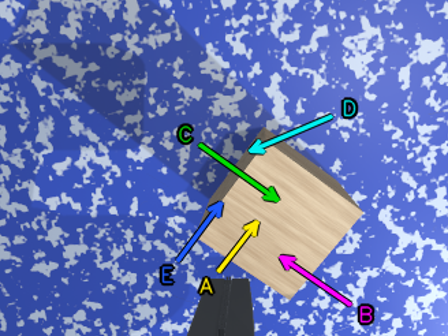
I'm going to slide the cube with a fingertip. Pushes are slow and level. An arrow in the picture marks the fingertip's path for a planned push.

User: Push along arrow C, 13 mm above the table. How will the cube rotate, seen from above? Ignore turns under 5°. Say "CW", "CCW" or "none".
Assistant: none

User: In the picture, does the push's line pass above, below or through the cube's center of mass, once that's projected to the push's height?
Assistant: Through it

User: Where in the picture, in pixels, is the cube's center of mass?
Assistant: (275, 205)

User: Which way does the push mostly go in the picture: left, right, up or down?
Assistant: right

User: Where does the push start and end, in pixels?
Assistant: From (200, 145) to (276, 199)
